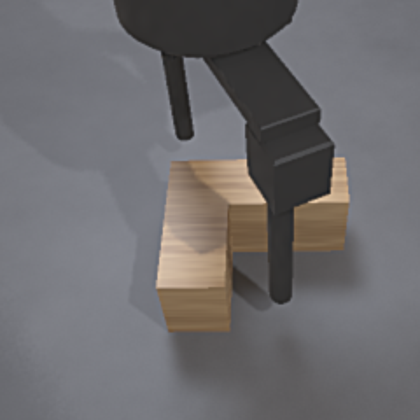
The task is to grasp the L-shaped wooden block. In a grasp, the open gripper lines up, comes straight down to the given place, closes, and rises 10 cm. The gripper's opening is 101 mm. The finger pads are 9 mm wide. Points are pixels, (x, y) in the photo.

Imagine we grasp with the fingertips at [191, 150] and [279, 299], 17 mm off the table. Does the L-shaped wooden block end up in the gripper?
Yes.
